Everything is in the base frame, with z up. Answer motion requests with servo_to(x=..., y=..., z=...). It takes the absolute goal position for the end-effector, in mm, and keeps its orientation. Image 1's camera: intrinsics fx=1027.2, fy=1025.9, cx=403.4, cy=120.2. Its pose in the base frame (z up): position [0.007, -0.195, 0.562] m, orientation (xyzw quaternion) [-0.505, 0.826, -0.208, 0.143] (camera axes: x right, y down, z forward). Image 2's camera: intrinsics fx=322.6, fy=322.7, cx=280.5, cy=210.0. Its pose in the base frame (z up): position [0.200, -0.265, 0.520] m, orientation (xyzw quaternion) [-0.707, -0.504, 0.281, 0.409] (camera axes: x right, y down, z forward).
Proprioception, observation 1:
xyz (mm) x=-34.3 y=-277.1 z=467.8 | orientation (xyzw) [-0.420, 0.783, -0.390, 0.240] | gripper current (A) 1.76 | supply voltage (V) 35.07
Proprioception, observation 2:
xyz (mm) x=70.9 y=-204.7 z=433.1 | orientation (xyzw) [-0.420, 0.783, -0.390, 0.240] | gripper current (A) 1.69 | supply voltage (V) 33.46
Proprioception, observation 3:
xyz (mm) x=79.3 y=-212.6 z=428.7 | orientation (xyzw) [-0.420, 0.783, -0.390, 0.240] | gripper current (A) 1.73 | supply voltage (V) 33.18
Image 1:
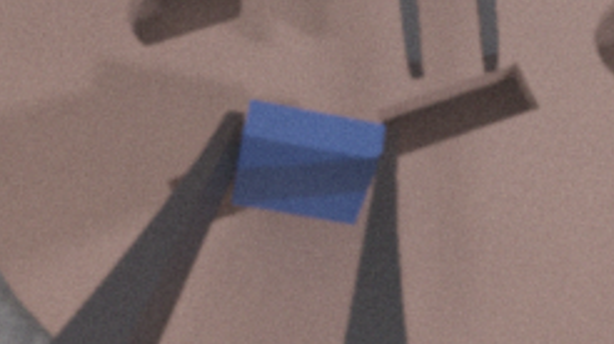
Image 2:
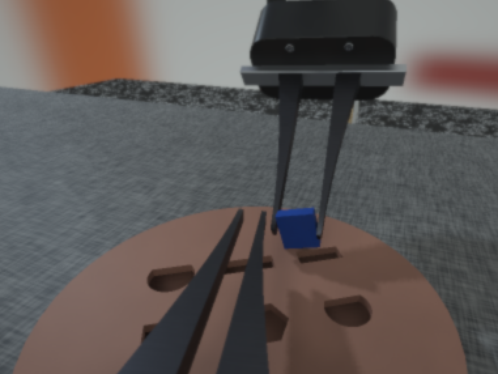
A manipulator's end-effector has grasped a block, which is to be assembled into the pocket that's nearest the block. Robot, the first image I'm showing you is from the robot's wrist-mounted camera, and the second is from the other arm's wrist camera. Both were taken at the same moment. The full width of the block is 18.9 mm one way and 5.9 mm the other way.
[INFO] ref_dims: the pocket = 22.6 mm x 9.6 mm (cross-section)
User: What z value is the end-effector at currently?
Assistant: 428.7
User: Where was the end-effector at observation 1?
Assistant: x=-34.3 y=-277.1 z=467.8
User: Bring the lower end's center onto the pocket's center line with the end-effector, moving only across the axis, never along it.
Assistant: servo_to(x=86.8, y=-206.5, z=428.7)
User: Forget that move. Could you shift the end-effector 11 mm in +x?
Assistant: servo_to(x=90.3, y=-212.6, z=428.7)
